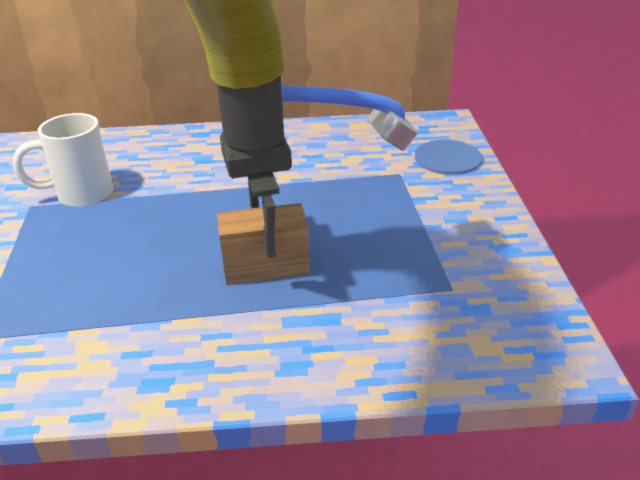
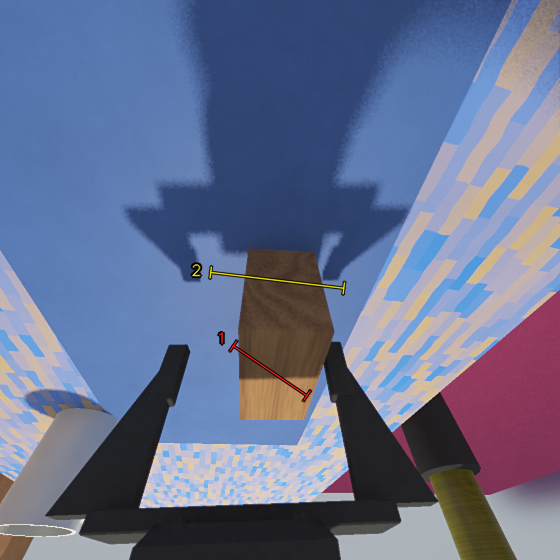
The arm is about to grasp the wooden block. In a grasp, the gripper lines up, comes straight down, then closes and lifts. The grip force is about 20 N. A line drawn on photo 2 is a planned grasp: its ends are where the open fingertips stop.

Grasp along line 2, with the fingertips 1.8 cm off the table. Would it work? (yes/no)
yes
